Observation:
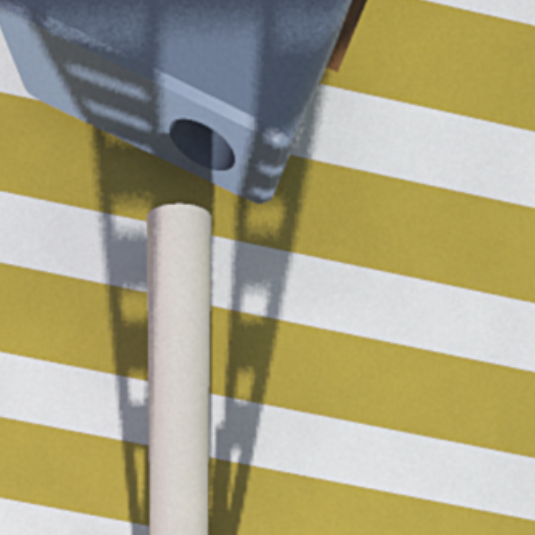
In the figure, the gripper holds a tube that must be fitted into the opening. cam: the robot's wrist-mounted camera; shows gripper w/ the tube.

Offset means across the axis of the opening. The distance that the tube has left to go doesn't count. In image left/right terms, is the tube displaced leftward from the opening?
No
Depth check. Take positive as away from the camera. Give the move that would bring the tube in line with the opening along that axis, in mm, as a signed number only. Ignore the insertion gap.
+1.6
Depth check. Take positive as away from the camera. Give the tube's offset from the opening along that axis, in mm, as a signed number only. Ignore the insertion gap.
-1.6
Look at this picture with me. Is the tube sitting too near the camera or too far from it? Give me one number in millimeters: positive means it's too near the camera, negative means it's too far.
+1.6 mm
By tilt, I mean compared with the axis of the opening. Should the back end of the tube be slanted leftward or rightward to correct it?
It should be slanted leftward.
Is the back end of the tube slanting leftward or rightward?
It slants rightward.
